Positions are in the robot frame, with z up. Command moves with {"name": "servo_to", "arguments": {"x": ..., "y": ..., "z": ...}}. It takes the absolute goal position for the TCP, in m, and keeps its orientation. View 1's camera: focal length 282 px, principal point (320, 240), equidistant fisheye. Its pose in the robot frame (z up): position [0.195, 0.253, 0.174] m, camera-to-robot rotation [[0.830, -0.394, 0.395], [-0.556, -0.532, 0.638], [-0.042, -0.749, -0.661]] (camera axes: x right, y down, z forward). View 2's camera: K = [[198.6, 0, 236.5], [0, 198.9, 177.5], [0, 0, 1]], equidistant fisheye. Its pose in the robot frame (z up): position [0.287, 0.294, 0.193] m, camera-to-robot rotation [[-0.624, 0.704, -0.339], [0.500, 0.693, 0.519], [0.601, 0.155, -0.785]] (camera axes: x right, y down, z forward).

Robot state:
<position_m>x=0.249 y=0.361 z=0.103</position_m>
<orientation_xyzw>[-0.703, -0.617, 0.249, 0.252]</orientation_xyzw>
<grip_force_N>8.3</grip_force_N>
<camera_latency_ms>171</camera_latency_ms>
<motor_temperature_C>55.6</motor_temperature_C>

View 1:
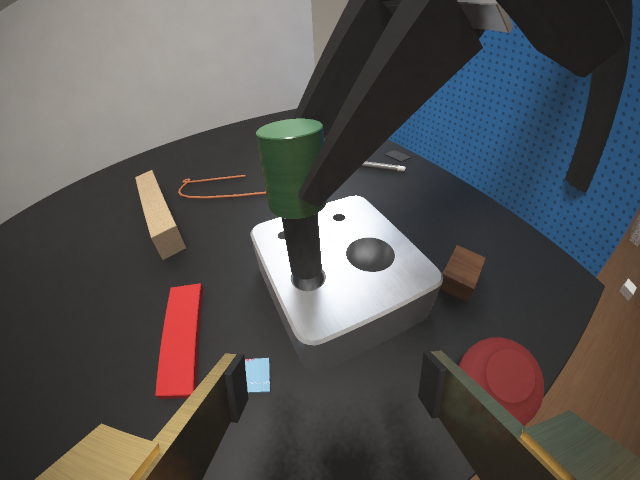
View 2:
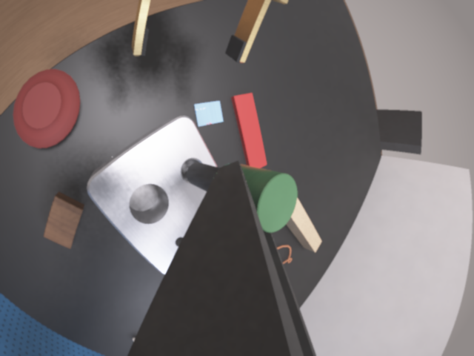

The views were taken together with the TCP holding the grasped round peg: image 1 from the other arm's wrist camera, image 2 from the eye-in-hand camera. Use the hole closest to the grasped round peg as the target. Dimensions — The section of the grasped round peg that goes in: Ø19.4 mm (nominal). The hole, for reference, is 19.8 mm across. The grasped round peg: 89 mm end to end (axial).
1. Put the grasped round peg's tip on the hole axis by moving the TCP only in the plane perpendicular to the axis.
{"name": "servo_to", "arguments": {"x": 0.249, "y": 0.359, "z": 0.103}}
